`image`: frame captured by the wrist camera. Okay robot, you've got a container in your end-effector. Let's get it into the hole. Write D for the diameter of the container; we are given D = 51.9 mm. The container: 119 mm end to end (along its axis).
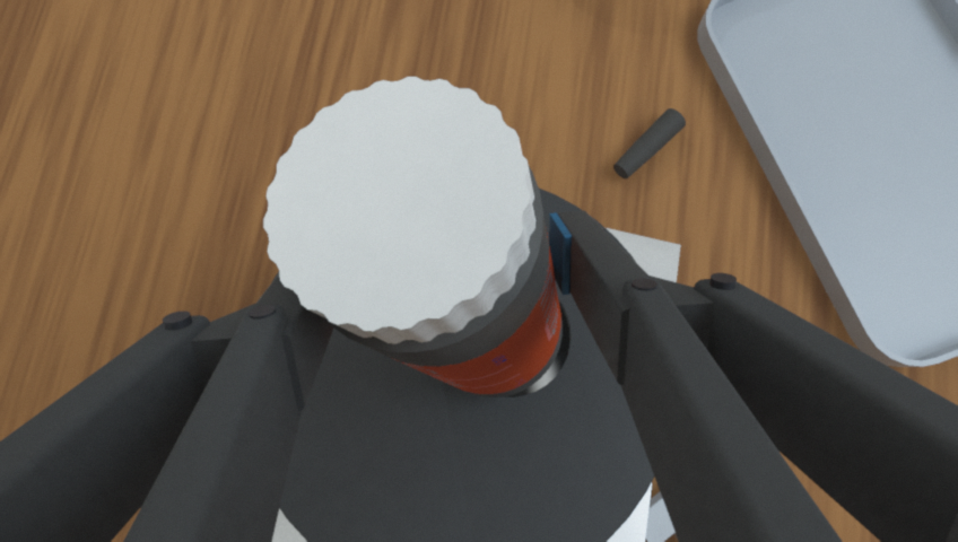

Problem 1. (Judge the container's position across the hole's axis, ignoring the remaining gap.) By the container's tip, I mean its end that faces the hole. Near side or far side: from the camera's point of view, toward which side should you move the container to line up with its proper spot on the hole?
Far side
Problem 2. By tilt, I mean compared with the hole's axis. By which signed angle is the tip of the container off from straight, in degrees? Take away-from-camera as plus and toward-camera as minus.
+8°
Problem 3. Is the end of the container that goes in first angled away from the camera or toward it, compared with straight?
away
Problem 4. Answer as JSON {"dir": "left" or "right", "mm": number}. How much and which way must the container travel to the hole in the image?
{"dir": "right", "mm": 4.5}
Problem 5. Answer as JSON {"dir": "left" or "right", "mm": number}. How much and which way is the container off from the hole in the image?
{"dir": "left", "mm": 4.5}
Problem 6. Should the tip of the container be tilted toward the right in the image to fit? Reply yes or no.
no
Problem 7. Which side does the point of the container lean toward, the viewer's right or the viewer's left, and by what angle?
The viewer's right, 10°
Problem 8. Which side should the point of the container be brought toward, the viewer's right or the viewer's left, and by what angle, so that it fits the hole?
The viewer's left, 10°
